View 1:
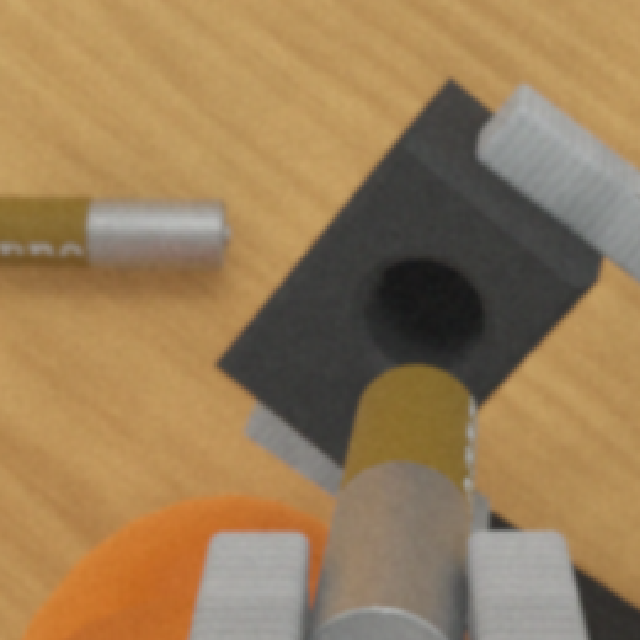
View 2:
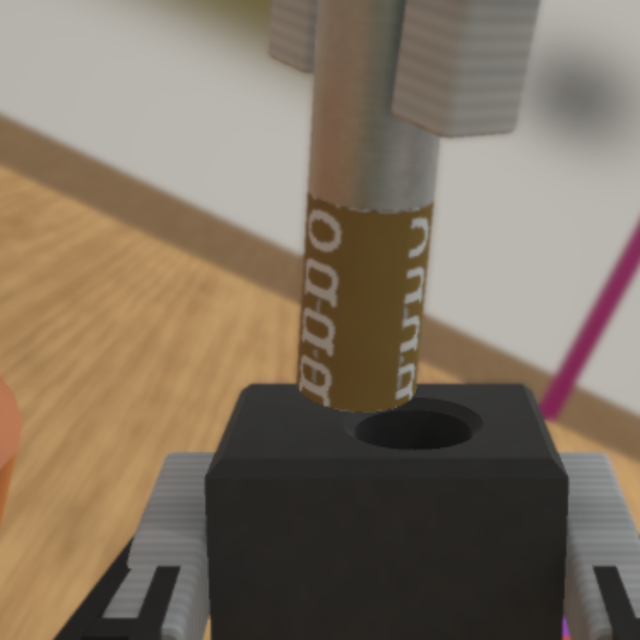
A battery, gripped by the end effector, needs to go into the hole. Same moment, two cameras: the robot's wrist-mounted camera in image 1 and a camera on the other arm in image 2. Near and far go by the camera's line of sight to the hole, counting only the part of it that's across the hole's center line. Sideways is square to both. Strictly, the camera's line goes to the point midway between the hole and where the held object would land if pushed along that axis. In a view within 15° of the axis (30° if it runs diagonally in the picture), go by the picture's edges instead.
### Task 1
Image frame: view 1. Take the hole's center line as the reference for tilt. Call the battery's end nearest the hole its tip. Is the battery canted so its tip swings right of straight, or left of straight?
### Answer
Left

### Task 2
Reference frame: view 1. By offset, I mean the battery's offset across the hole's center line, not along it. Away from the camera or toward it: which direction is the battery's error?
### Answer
Away from the camera.

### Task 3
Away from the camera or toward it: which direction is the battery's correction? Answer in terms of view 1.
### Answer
Toward the camera.

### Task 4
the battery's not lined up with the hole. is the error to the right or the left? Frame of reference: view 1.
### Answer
to the right

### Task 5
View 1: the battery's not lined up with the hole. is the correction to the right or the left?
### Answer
to the left

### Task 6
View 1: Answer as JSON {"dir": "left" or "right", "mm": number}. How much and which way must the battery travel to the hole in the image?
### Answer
{"dir": "left", "mm": 4.8}
